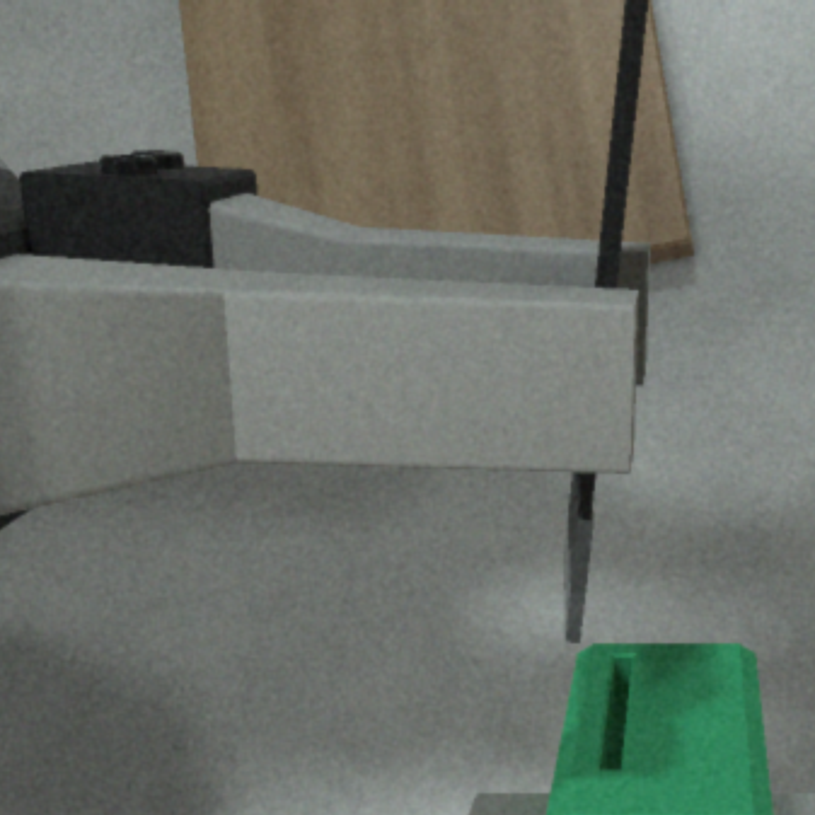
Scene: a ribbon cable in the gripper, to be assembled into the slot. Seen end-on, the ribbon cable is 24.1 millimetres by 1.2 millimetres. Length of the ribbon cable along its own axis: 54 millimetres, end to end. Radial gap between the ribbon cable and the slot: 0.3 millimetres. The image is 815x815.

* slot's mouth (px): (617, 706)
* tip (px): (571, 596)
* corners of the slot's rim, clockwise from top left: (614, 654), (632, 654), (620, 768), (599, 768)
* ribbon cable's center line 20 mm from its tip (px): (596, 364)
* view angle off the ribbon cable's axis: 72.6°
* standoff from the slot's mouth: 11 mm
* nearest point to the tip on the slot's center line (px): (614, 595)
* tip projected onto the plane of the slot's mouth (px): (574, 708)
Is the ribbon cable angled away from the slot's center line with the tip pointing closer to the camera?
yes
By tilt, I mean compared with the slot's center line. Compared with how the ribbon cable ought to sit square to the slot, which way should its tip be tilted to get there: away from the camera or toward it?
Away from the camera
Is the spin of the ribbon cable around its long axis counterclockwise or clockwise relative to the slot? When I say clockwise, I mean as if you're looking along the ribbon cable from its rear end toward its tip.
counterclockwise
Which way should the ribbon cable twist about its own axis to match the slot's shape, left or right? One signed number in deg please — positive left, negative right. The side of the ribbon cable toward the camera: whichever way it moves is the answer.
5.0
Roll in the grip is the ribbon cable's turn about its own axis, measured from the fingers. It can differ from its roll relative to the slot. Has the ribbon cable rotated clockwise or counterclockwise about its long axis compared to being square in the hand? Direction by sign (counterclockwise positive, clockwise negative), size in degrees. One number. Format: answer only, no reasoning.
4.9
